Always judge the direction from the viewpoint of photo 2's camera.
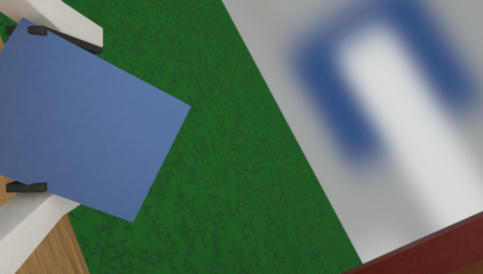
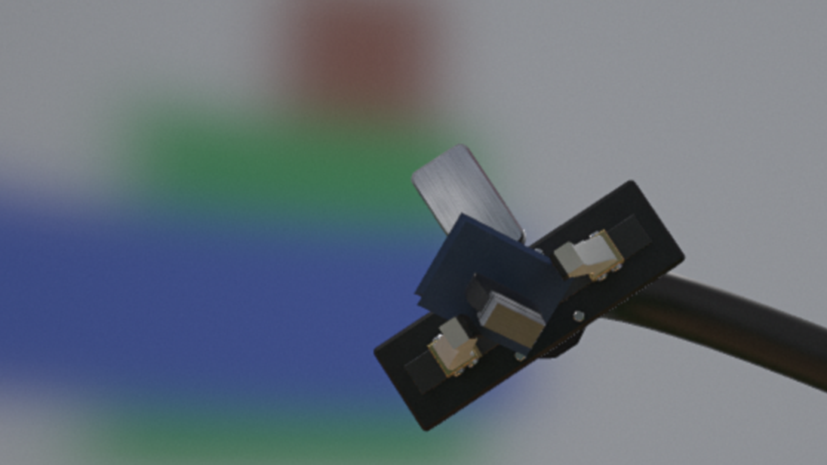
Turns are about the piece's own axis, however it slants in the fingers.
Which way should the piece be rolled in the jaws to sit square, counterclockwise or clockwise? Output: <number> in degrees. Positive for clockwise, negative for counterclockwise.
27.1
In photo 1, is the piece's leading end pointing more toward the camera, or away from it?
away
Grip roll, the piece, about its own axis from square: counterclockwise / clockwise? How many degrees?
counterclockwise, 27.1 deg
